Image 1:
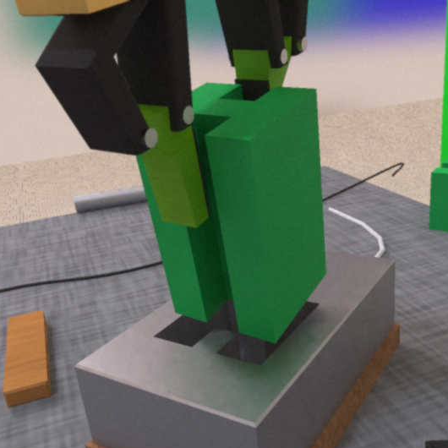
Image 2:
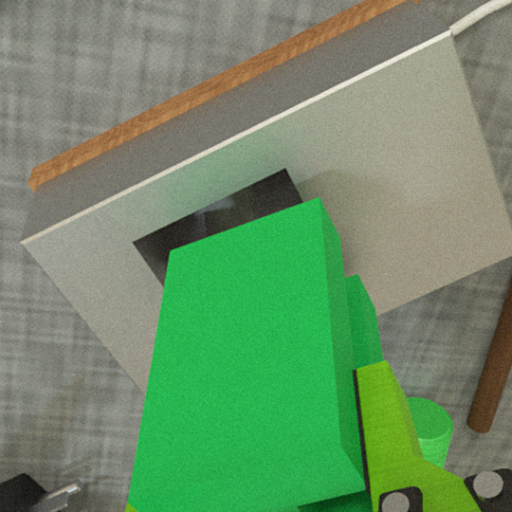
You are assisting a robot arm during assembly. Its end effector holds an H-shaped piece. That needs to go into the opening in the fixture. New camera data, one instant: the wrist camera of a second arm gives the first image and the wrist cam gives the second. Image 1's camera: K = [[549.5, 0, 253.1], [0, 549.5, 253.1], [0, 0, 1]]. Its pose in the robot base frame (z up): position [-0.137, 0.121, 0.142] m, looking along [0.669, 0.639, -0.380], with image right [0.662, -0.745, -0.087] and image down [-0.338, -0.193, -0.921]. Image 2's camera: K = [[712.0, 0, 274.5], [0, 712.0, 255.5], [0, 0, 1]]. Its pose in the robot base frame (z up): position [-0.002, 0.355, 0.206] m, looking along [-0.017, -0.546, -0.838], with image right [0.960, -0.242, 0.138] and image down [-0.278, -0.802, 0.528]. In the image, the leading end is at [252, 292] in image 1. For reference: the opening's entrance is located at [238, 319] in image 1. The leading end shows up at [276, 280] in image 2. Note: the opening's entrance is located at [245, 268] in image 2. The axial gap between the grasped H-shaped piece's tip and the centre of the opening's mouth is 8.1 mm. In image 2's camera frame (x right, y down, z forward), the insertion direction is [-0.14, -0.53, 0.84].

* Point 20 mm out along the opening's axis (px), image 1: [233, 270]
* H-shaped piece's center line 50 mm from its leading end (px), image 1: [234, 169]
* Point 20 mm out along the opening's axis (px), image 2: [253, 312]
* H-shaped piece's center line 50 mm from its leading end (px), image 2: [277, 440]
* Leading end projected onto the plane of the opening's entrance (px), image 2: [272, 264]
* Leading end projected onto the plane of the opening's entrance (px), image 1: [254, 312]

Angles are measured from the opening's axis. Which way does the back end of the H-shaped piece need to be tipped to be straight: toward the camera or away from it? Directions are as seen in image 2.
The back end needs to be tipped toward the camera.

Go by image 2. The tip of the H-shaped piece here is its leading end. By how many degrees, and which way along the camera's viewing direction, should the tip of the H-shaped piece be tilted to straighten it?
7° away from the camera

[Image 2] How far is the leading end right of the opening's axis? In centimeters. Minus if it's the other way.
+0.7
